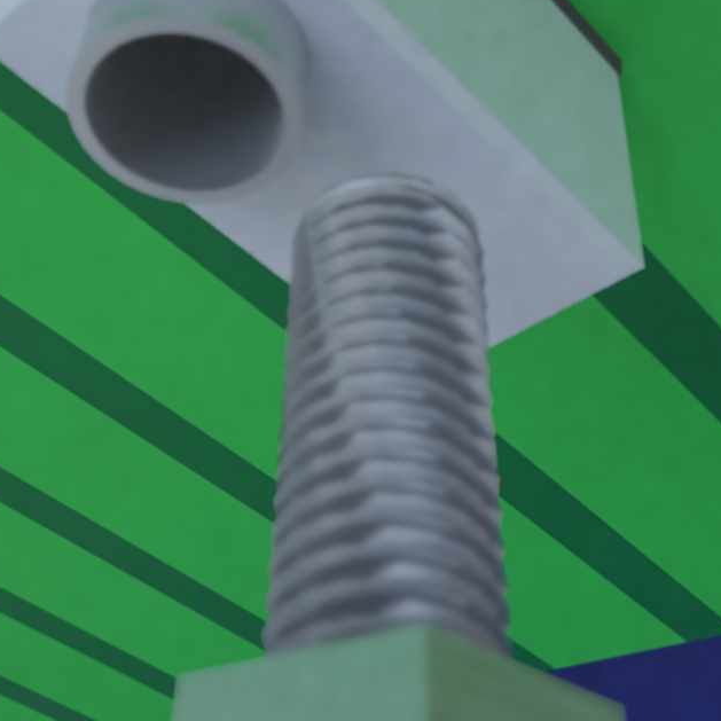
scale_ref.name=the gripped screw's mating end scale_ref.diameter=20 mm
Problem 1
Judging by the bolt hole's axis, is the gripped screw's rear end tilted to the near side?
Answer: yes
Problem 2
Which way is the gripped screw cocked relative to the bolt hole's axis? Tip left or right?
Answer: left
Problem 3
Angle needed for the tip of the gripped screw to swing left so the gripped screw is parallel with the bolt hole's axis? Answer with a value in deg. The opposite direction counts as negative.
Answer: -2
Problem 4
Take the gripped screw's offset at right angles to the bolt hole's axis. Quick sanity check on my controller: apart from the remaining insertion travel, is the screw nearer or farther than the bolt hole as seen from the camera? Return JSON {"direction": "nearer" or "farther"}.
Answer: {"direction": "farther"}
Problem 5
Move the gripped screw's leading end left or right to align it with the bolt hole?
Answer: left
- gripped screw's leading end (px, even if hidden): (387, 240)
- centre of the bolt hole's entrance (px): (184, 116)
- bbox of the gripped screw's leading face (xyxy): [301, 173, 473, 300]
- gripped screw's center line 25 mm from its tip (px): (387, 425)
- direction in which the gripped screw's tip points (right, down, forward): [0.00, -0.71, 0.70]
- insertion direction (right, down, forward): [0.04, -0.73, 0.68]
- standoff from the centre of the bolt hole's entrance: 5.8 mm
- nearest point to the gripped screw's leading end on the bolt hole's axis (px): (176, 153)
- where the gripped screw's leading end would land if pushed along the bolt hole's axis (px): (389, 203)
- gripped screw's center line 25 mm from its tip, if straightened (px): (377, 430)
